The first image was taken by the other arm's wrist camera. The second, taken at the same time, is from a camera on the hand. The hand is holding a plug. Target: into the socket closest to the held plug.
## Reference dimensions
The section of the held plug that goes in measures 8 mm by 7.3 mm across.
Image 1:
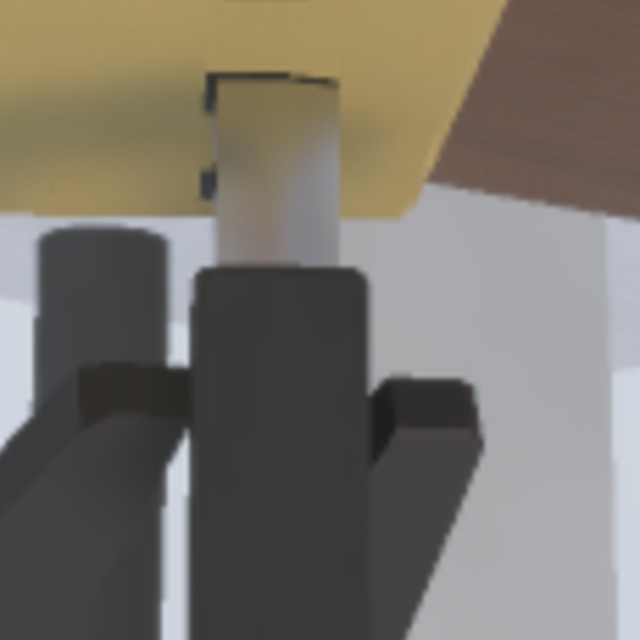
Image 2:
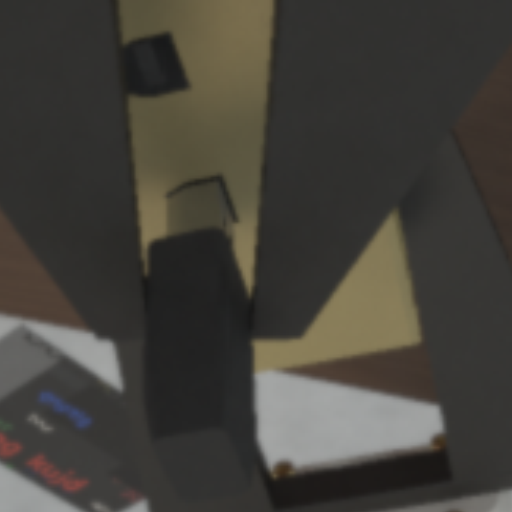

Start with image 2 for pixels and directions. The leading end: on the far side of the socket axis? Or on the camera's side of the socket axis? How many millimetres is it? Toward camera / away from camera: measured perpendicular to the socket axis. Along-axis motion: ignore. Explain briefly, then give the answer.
Image 2: leading end at (199, 207), socket at (201, 205)
Image 1: leading end at (275, 96), socket at (270, 94)
Let g be the gap along the axis, d the offset away from image 2's camera, and s the offset to the right in image 2
s ≈ -0.2 mm
In image 2 it looks 0.3 mm out along the axis: 0.66 g + 0.75 d = 0.3
In image 1 it looks 0.1 mm out along the axis: 0.96 g - 0.27 d - 0.09 s = 0.1
Solving: g = 0.2 mm, d = 0.3 mm
=> far side, 0.3 mm
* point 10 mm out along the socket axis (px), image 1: (270, 255)
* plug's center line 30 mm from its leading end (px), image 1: (274, 593)
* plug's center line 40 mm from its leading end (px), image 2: (202, 453)
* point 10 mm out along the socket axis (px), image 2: (201, 258)
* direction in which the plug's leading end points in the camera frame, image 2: [0.00, -0.79, 0.61]
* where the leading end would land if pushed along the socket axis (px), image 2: (199, 206)
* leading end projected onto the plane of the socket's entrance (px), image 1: (275, 93)
